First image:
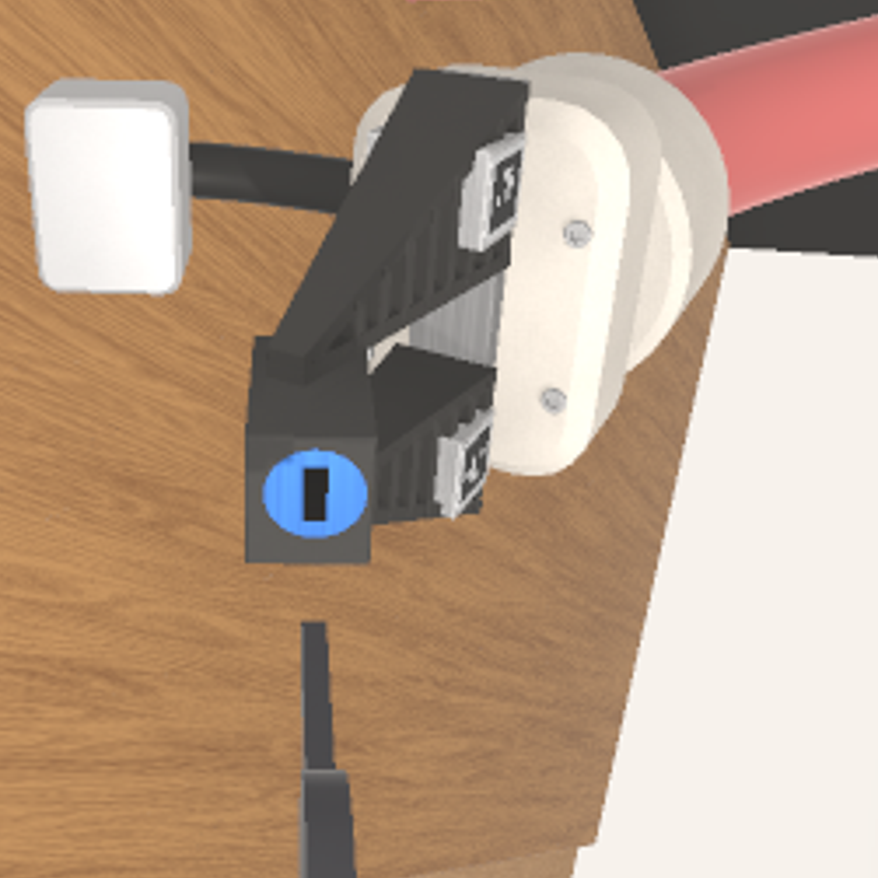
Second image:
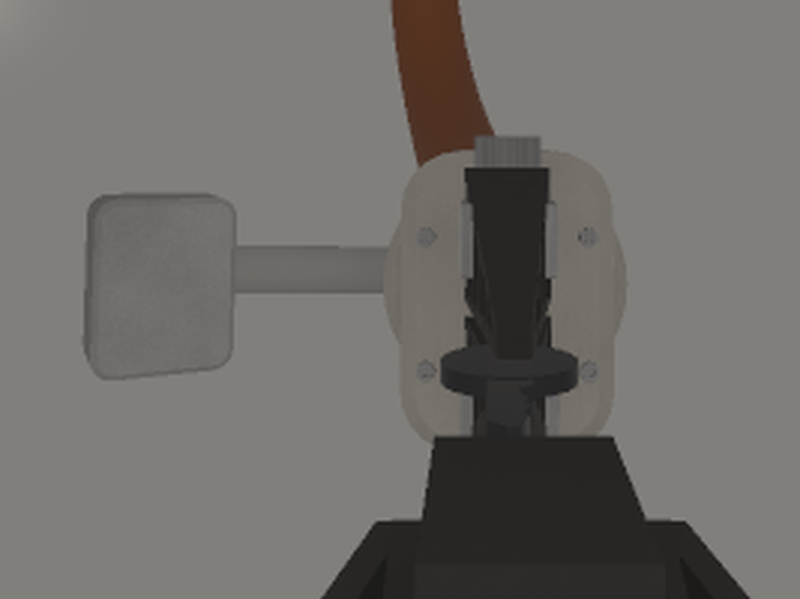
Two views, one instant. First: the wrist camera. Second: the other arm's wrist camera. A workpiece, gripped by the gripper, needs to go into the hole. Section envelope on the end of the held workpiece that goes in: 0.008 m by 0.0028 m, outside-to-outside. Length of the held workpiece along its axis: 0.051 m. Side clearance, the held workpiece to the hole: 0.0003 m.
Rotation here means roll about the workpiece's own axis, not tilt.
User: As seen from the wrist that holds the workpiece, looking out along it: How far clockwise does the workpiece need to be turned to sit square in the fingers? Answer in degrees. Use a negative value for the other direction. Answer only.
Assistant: 0
